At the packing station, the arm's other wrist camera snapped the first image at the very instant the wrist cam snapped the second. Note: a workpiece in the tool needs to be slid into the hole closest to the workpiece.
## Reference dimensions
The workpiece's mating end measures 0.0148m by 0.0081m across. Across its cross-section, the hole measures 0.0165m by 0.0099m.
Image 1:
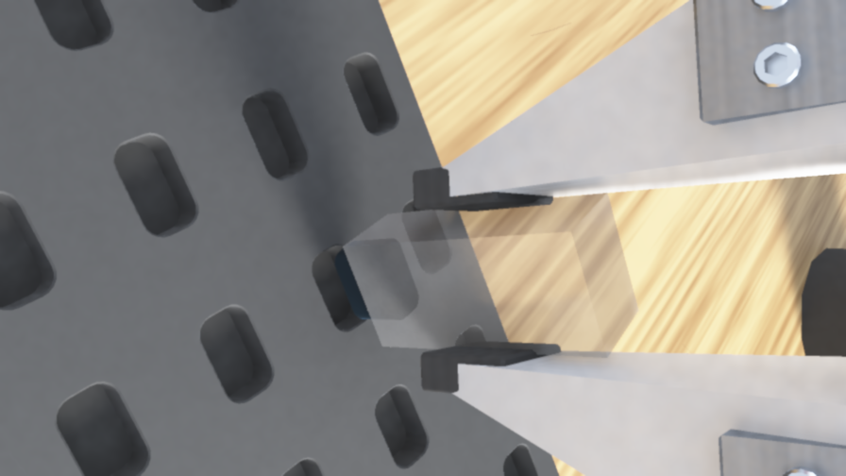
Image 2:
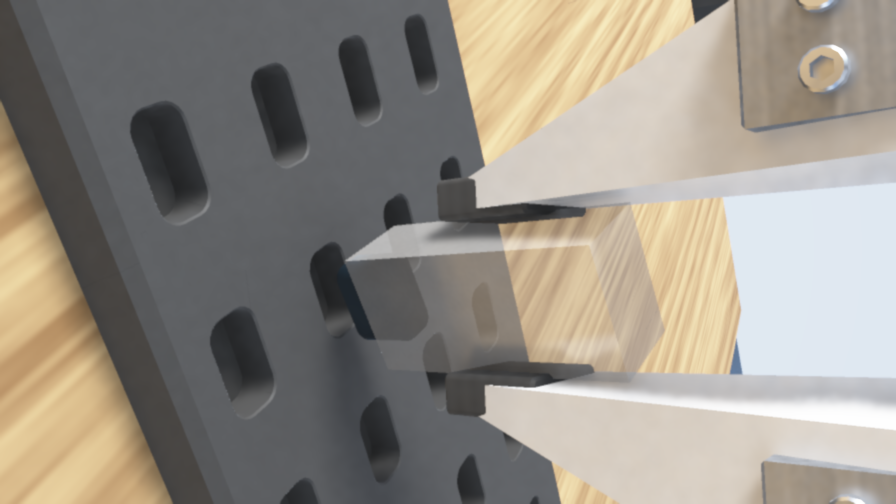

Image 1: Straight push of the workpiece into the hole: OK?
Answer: No. Tilt the workpiece's back end 10° closer to the camera, pivoting on its leading end. Twist it 2° clockwise, as seen from its back end. Move the workpiece 1.4 mm down in the image. Then slide it straight in.
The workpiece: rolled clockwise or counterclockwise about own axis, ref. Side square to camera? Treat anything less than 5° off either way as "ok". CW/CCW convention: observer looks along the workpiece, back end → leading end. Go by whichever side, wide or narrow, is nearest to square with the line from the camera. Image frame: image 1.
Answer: counterclockwise
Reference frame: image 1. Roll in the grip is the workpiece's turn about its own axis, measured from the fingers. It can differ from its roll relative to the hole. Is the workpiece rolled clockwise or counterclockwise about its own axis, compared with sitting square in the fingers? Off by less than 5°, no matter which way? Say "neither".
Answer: counterclockwise
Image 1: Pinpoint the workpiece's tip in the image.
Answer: (356, 280)
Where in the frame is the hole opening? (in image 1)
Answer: (342, 287)
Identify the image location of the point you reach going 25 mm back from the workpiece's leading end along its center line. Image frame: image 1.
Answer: (460, 277)
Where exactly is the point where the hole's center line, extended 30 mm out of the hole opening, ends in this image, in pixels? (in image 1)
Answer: (444, 284)
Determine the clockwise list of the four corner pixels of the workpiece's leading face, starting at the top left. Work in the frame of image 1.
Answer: (331, 257), (356, 238), (380, 301), (357, 321)
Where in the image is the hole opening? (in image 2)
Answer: (335, 290)
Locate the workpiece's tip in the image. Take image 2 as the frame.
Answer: (361, 297)
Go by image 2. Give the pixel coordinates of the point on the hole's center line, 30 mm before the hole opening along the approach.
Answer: (482, 287)
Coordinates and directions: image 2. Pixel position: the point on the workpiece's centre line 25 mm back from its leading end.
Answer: (472, 294)
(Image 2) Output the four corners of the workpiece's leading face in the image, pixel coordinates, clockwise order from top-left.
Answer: (333, 272), (361, 252), (387, 320), (361, 342)
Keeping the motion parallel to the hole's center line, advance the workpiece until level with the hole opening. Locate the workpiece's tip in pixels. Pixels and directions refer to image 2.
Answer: (337, 297)
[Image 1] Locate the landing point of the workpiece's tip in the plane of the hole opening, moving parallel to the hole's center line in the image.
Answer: (340, 280)
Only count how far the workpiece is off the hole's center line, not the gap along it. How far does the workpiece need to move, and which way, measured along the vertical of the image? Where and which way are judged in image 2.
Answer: 1.4 mm toward the top
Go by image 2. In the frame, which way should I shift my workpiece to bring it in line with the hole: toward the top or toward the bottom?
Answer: top
